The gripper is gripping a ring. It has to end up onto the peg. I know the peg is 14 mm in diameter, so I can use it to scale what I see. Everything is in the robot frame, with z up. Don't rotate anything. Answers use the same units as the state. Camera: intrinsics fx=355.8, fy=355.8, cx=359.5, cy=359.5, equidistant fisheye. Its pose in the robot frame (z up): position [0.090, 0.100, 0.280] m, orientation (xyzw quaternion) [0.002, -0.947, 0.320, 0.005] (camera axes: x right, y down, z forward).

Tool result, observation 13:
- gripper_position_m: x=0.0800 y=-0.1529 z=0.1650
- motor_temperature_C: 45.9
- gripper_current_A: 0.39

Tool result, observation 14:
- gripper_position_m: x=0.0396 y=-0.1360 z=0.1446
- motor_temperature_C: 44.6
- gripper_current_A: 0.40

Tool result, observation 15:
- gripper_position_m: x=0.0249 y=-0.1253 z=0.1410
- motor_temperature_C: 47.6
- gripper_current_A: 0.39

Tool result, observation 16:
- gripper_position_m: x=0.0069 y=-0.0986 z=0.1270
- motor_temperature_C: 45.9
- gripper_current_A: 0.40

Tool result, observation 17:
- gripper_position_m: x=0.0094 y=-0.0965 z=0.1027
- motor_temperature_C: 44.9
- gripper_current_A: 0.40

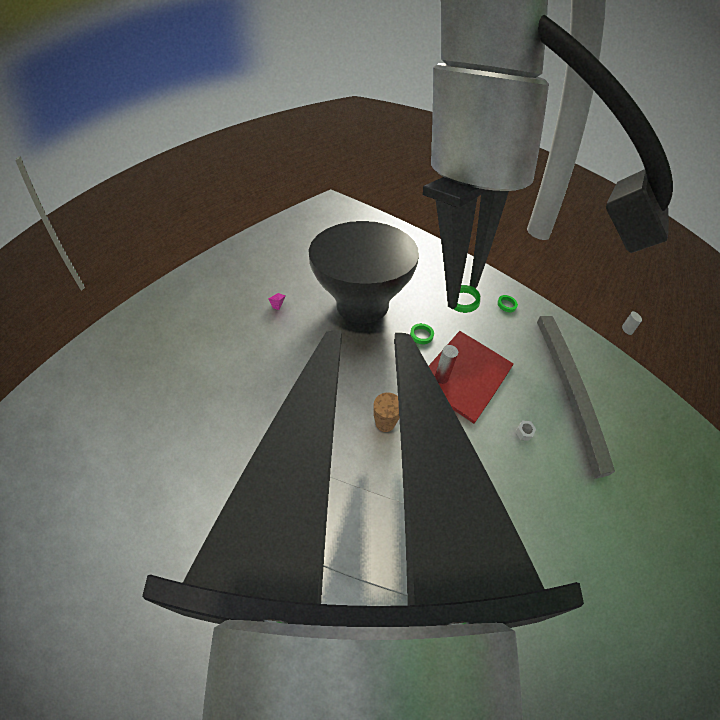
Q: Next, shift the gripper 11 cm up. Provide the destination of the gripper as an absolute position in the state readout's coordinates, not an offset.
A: x=0.0094 y=-0.0965 z=0.2127

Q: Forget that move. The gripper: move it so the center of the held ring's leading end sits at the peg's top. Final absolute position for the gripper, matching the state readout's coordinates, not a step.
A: x=0.0102 y=-0.0904 z=0.0488

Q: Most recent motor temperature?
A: 44.9 C
